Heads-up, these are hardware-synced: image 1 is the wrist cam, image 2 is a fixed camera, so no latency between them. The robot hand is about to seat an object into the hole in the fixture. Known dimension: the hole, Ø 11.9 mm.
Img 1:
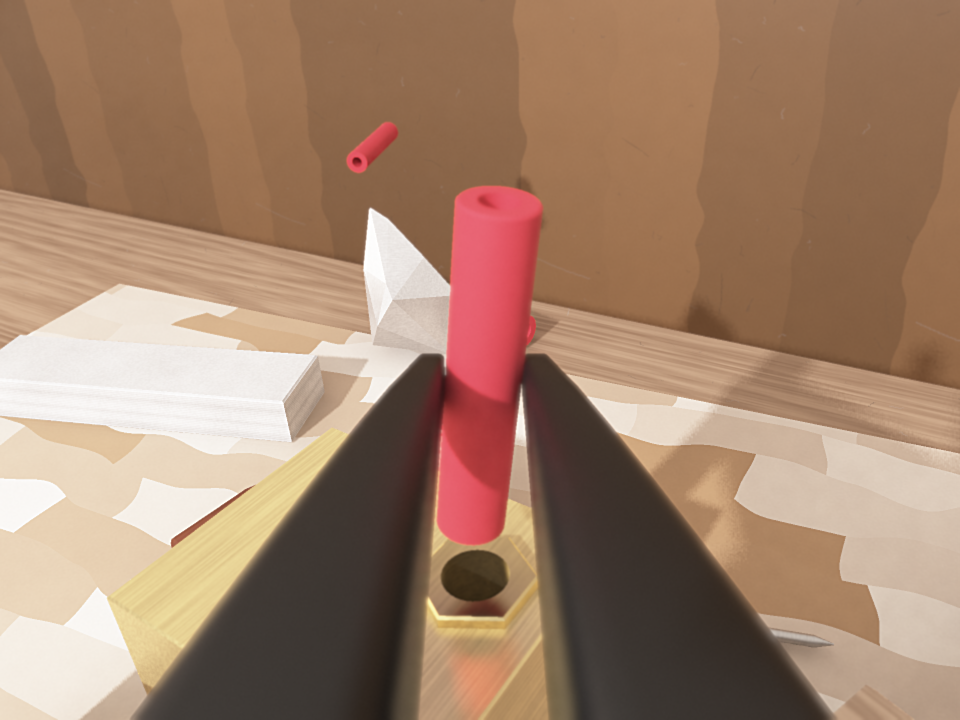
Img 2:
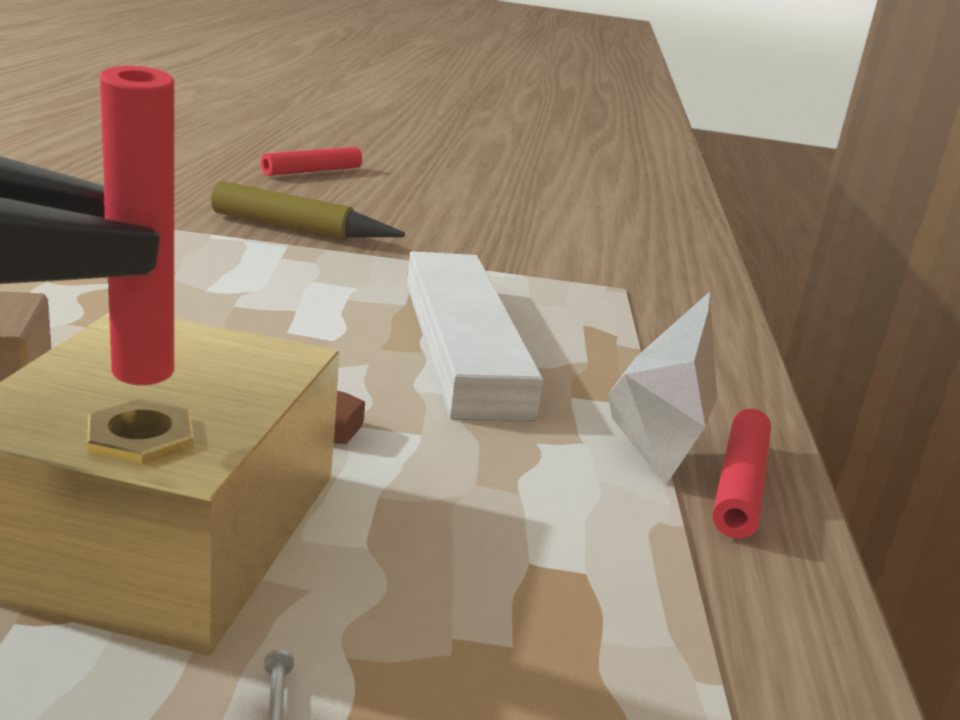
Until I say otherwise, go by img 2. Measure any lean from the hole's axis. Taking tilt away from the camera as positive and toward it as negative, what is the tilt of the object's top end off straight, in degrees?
-7°
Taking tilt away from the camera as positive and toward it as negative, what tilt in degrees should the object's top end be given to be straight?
+7°
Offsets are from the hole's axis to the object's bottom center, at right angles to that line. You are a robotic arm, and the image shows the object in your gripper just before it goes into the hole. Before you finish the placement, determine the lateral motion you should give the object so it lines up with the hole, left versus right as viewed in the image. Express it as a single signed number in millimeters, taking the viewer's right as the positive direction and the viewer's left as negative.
-0.7 mm
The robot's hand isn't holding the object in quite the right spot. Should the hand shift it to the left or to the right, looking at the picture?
It should shift it to the left.
